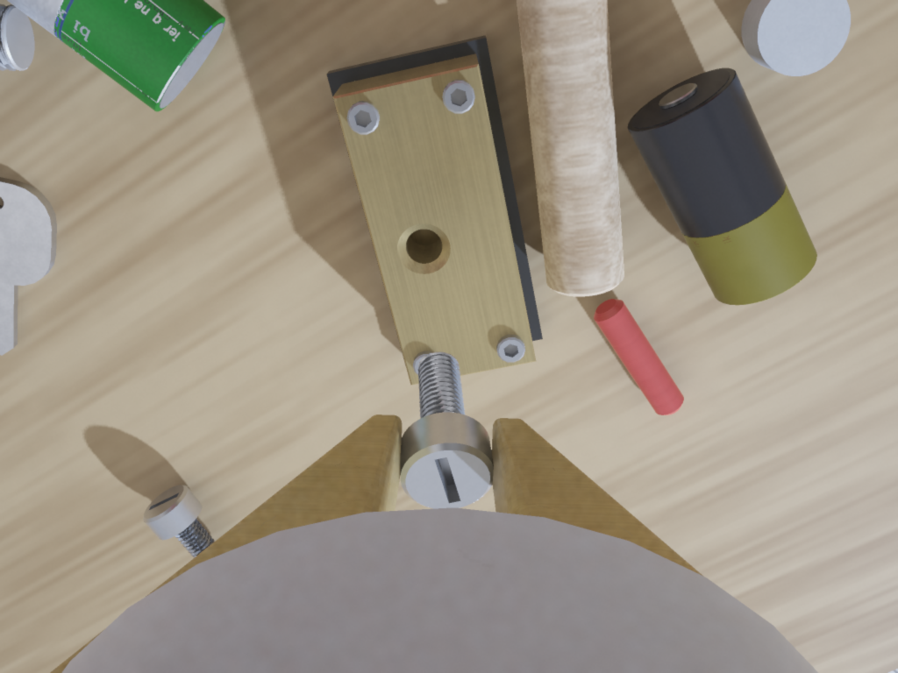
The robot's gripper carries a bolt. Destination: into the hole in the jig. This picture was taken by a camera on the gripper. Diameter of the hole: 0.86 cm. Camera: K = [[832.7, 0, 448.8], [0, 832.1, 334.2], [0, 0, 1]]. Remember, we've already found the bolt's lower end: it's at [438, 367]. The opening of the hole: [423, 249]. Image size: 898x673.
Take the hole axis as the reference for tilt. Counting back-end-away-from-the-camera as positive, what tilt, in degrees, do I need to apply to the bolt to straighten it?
-11 degrees
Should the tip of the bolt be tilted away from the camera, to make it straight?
Yes
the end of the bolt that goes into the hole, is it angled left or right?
left
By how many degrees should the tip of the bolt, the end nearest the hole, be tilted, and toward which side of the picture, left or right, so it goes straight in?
4° to the right
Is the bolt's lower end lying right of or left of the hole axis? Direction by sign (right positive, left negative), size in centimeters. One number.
+0.4
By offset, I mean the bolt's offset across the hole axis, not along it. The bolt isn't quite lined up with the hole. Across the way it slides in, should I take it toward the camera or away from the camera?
toward
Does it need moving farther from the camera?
No.
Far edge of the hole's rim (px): [423, 266]
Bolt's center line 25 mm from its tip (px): [446, 462]
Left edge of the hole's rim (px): [405, 248]
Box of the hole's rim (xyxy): [405, 231, 442, 266]
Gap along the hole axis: 4.5 cm
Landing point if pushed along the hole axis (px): [440, 278]
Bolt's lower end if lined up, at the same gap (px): [417, 331]
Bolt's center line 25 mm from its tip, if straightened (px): [436, 439]
